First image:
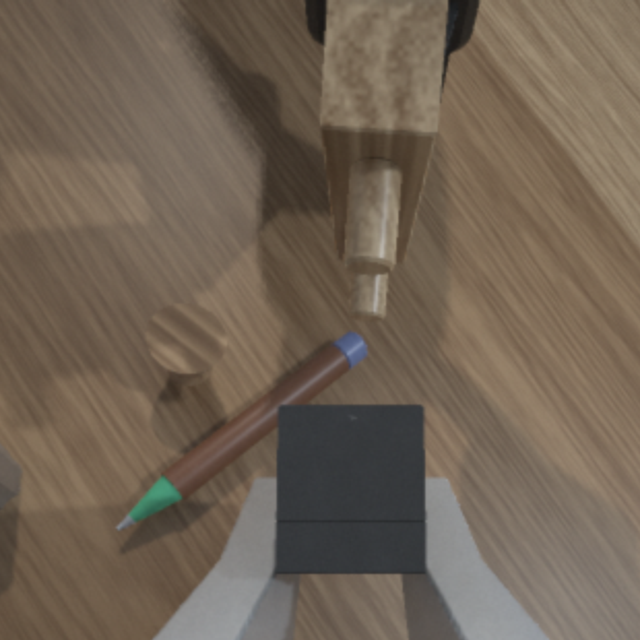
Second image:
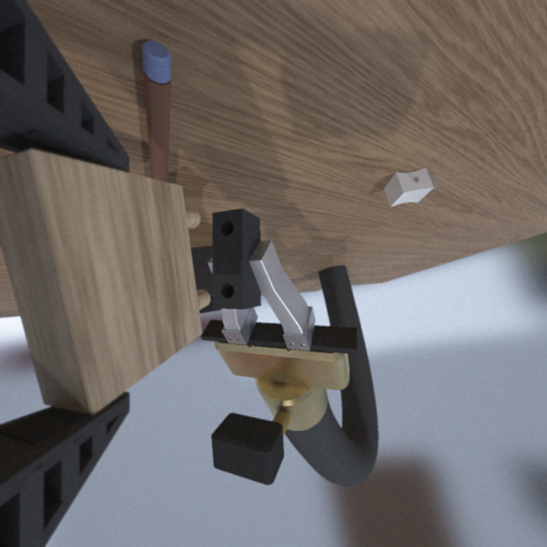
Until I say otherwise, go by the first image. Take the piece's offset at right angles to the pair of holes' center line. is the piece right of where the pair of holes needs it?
yes
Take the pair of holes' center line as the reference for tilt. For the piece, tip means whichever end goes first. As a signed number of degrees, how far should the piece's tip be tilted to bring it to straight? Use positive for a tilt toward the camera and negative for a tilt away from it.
+13°
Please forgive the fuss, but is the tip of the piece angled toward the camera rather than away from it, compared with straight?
No
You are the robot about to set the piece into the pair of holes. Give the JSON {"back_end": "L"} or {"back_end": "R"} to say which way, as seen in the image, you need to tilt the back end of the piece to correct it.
{"back_end": "L"}
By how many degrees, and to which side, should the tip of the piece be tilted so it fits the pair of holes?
4° to the right
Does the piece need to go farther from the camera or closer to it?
Farther from the camera, by 2.7 mm.
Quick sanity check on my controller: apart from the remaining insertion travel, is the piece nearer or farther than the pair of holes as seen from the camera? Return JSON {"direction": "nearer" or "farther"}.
{"direction": "nearer"}
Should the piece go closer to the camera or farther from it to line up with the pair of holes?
Farther
